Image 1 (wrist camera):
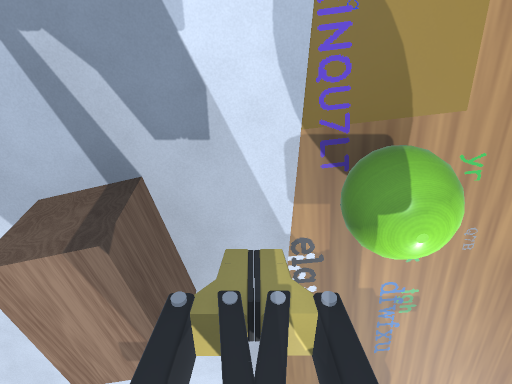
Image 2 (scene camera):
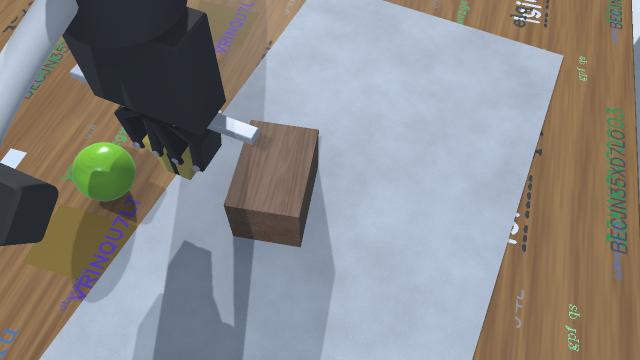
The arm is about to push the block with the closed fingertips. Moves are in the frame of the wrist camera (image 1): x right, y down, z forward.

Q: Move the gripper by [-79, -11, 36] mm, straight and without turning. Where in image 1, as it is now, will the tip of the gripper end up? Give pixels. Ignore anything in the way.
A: [89, 230]

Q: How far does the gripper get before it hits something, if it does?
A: About 15 mm
